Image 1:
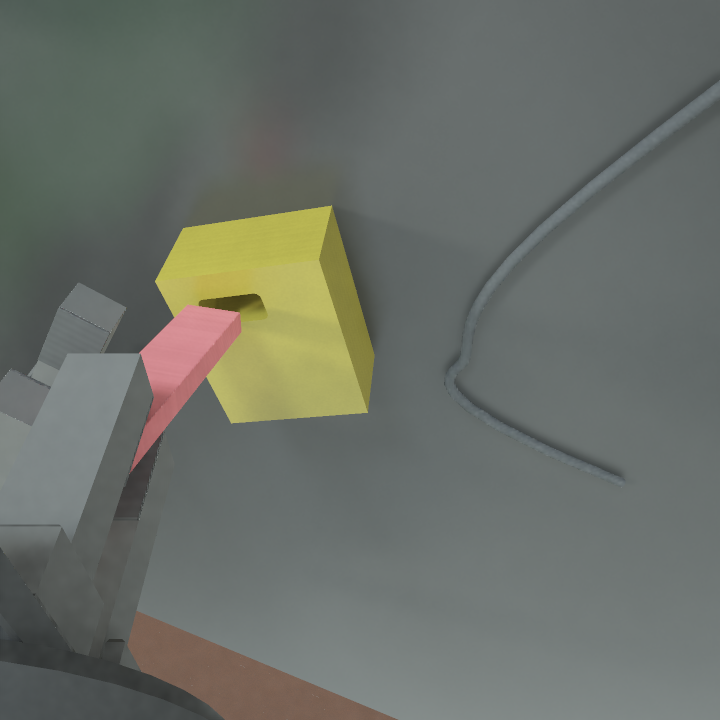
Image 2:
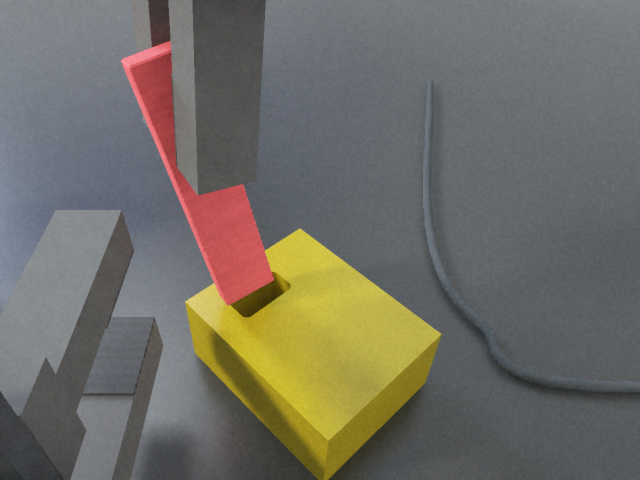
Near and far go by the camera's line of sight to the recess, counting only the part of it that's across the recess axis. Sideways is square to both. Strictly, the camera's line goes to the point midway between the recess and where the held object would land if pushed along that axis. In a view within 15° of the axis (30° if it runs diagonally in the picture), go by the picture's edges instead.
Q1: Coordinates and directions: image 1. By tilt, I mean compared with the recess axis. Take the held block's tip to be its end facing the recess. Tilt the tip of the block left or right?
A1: Left
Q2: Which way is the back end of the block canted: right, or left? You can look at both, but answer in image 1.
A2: It's canted left.
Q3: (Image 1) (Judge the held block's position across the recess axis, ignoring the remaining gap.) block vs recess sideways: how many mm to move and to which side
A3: 4.0 mm, right
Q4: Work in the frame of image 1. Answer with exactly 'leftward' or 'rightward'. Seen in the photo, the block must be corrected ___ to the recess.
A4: rightward
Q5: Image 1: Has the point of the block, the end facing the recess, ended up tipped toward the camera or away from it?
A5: Away from it
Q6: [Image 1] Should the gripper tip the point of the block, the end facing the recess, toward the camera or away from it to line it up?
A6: Toward the camera
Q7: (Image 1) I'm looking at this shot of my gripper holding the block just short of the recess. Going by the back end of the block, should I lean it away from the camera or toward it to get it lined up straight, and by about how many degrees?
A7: Away from the camera, 6.7°
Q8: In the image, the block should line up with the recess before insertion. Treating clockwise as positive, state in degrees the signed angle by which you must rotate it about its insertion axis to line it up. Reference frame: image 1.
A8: -12.6°
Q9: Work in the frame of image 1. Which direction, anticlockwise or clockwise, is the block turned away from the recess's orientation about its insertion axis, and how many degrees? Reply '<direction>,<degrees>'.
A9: clockwise,12.6
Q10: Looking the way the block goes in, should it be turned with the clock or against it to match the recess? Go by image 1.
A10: Against it
